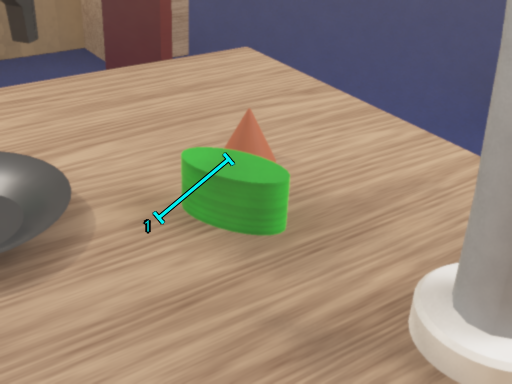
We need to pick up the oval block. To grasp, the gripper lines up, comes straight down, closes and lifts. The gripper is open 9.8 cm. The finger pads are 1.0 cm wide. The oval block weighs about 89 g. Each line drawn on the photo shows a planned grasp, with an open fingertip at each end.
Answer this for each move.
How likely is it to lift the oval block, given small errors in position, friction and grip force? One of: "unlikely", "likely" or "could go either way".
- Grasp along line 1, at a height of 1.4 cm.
likely
